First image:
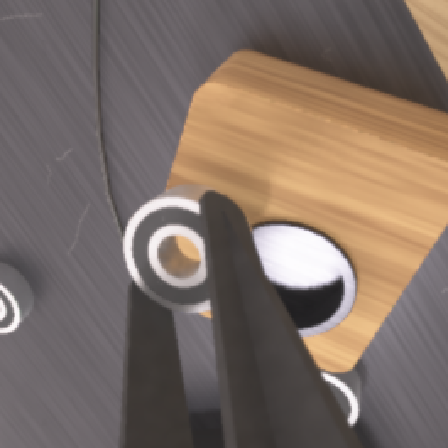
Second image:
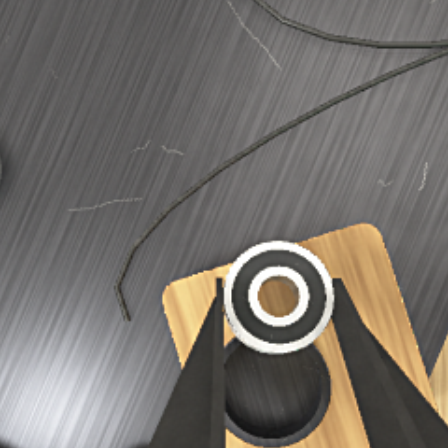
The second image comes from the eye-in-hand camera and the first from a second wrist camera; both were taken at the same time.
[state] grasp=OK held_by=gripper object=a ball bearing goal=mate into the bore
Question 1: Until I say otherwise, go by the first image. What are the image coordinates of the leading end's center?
[196, 240]
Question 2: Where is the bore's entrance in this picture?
[283, 284]
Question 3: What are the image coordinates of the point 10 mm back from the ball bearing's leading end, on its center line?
[183, 252]
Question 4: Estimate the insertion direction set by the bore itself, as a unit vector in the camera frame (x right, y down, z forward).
[0.41, -0.47, 0.78]
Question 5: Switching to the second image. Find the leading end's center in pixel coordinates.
[274, 300]
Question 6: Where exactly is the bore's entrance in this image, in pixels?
[270, 387]
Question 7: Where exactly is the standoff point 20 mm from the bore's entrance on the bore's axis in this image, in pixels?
[270, 399]
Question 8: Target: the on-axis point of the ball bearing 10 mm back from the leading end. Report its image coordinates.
[277, 297]
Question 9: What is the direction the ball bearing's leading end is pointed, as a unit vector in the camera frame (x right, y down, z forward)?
[-0.01, 0.19, 0.98]
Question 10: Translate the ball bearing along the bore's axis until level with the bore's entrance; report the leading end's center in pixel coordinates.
[274, 298]
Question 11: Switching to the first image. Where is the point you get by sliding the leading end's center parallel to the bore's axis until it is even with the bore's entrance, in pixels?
[207, 221]
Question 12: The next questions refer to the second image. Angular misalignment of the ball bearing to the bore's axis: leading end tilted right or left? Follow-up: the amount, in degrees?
Left, 5°
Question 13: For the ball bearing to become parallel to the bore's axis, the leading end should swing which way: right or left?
Right
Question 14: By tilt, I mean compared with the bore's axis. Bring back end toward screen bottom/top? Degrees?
Toward screen bottom, 9°
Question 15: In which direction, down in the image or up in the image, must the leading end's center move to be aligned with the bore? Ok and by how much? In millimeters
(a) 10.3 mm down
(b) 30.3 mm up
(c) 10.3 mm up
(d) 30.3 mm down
d
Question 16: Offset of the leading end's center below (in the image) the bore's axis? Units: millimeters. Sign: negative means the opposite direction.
-30.3
